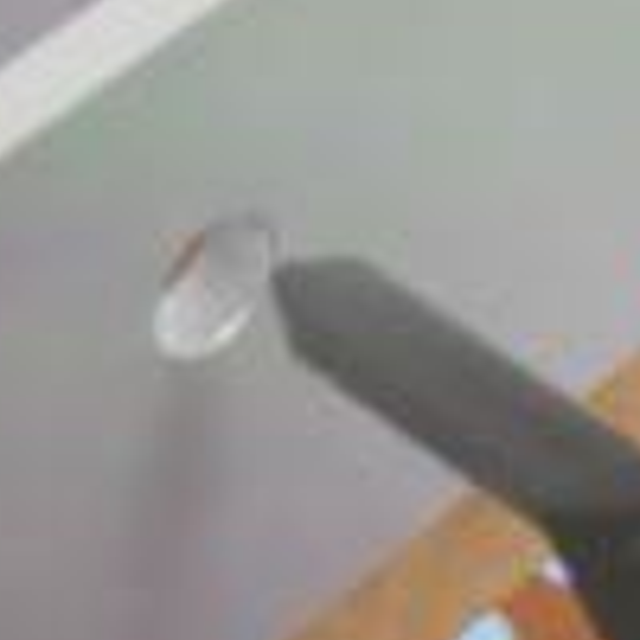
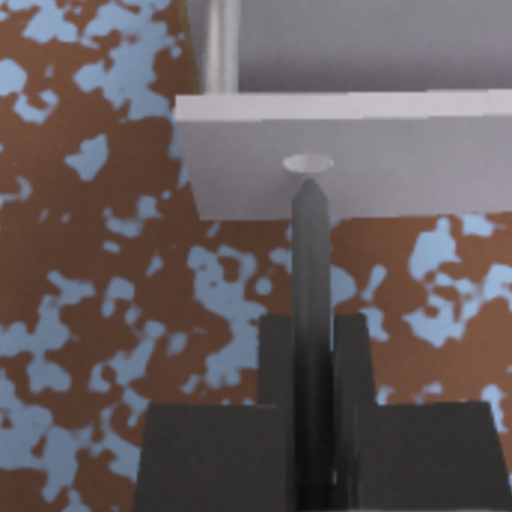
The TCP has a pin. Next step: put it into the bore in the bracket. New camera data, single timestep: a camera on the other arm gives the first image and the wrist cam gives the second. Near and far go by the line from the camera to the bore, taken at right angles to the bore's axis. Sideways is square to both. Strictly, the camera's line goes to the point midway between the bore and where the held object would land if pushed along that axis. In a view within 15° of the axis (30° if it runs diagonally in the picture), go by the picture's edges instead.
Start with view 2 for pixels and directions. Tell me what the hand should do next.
Shift the pin 3.0 mm away from the camera. Then guide it straight in.
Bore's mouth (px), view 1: (215, 283)
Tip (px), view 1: (279, 273)
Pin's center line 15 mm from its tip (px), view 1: (545, 456)
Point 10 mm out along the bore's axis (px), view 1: (387, 398)
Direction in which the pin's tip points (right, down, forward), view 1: [-0.67, -0.40, 0.62]
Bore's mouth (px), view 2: (307, 163)
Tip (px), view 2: (310, 180)
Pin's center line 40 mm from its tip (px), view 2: (313, 471)
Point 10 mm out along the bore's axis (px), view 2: (310, 229)
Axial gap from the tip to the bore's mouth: 3.8 mm
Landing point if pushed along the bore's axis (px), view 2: (309, 155)
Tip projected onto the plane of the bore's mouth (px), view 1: (215, 231)
